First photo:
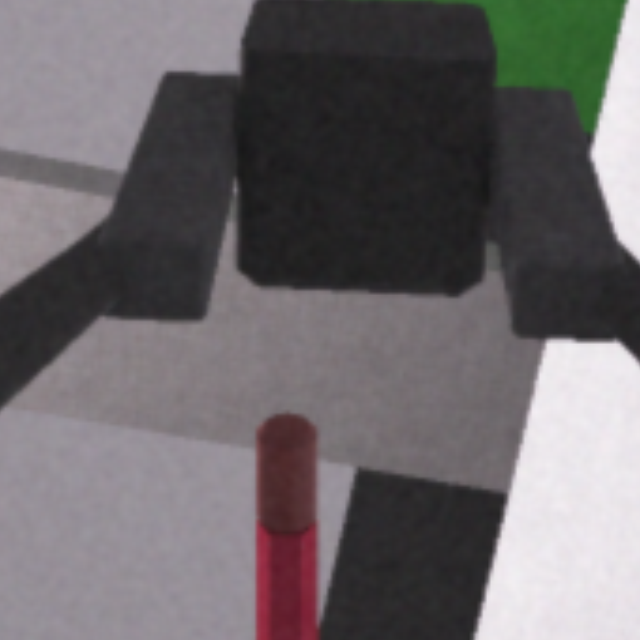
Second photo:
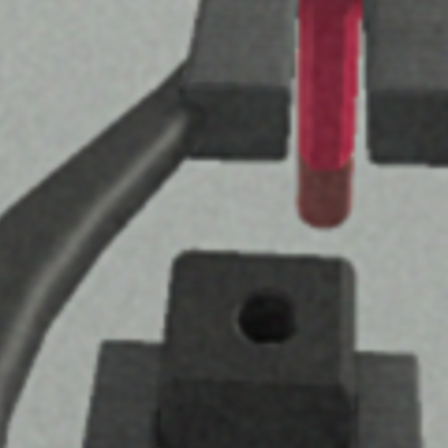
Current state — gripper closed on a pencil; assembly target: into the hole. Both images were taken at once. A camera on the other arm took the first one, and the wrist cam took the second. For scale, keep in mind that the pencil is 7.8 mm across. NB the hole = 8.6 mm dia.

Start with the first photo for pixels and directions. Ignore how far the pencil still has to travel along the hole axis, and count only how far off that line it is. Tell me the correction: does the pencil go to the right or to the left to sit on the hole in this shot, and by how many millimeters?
To the right, 7.1 millimeters

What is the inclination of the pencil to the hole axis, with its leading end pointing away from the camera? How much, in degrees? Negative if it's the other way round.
0
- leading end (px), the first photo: (287, 425)
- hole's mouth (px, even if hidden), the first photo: (351, 253)
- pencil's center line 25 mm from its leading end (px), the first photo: (287, 607)
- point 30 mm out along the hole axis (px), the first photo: (342, 482)
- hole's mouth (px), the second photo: (266, 317)
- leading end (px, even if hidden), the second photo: (323, 210)
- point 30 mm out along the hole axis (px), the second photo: (273, 184)
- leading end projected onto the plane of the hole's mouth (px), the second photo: (315, 312)
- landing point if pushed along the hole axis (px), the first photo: (293, 246)

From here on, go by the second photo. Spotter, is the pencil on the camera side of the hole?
No
